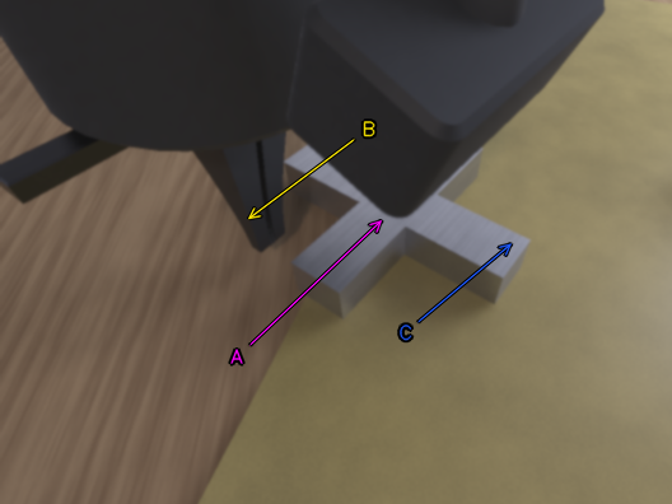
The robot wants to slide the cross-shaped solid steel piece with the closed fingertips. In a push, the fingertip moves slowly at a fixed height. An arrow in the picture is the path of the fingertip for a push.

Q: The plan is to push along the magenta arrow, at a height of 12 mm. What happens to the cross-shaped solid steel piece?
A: It slides along with almost no turn.
